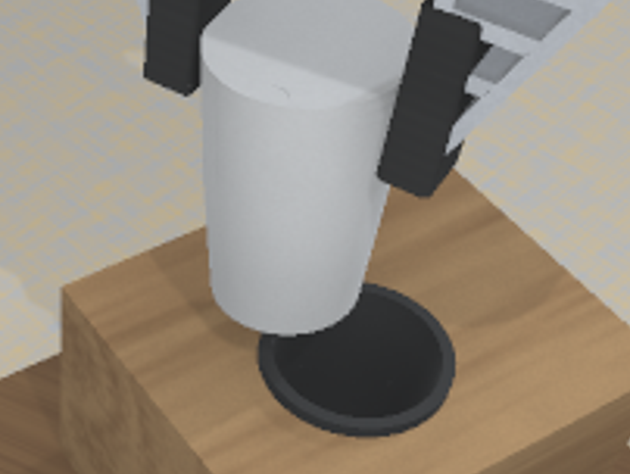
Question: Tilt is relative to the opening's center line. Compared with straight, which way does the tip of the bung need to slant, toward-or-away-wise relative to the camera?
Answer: Away from the camera
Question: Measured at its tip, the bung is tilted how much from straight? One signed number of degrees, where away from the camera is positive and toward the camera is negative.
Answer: -2°
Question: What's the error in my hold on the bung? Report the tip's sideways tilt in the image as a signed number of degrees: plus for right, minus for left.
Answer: 5°
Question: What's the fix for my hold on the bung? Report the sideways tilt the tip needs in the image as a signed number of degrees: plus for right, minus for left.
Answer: -5°
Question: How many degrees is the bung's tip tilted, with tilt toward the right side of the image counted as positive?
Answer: 5°
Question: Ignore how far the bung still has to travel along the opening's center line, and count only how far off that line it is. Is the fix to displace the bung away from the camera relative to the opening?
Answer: No
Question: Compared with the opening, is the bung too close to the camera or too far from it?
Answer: Too far
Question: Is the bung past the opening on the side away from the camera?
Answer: Yes
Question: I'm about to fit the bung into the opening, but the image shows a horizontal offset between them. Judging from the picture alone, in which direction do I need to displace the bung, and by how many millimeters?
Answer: Right, 15 mm.
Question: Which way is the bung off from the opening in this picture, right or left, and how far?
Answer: Left, 15 mm
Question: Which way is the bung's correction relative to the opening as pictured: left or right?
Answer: Right
